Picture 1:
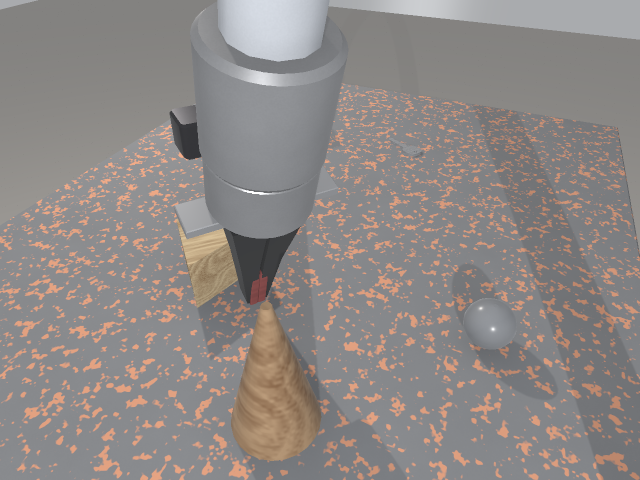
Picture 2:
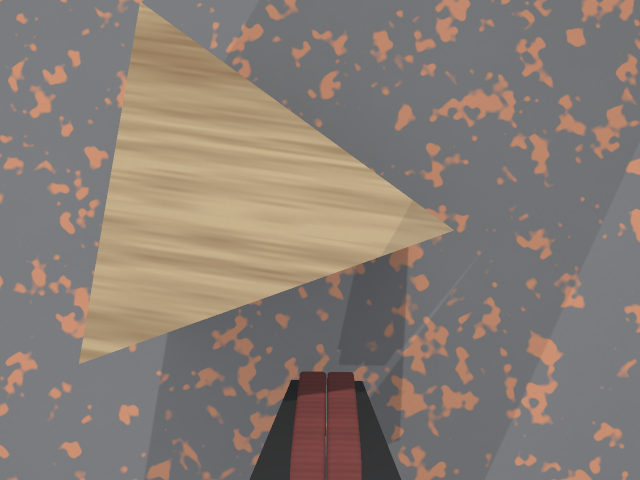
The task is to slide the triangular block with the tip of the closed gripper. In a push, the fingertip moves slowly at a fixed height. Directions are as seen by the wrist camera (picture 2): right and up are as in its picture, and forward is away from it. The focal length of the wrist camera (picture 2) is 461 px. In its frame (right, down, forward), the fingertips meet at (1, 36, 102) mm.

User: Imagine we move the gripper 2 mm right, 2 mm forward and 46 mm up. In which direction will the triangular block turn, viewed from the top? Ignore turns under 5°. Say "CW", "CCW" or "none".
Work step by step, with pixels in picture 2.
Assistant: The push goes from (326, 404) to (334, 196).
In picture 2, it goes mostly up.
The center of mass is at (246, 210). Projected to the push's height, it's at (254, 215).
The push's line passes right of the center of mass.
Pushing up, right of the center of mass, turns it counterclockwise.
Answer: CCW

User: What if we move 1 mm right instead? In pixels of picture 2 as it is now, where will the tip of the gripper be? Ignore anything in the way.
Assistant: (330, 404)
